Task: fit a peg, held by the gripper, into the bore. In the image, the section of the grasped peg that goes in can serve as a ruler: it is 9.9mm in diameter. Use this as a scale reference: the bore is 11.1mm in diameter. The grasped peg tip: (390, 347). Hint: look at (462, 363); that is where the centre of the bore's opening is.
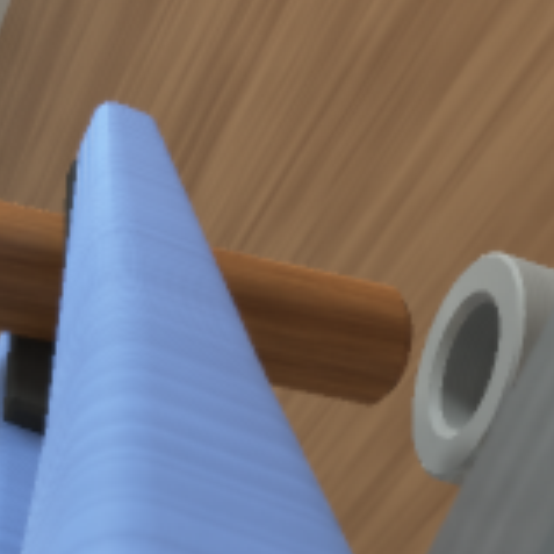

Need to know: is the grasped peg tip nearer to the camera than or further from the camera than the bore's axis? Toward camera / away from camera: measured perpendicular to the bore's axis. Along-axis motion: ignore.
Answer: nearer

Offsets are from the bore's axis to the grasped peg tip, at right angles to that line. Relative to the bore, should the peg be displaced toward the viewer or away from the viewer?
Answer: Away from the viewer

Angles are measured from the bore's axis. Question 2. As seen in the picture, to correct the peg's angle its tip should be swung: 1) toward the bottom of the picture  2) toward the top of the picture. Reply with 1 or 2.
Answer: 1

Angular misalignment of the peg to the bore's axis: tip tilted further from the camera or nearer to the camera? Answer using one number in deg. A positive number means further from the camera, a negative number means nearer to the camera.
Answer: 4
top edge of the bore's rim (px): (481, 299)
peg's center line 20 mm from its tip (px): (159, 299)
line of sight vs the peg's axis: 66 deg
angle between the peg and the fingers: 81 deg
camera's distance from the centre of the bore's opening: 16.1 cm
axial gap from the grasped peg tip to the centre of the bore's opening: 6.9 mm
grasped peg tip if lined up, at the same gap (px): (386, 340)
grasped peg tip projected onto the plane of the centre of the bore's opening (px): (467, 371)
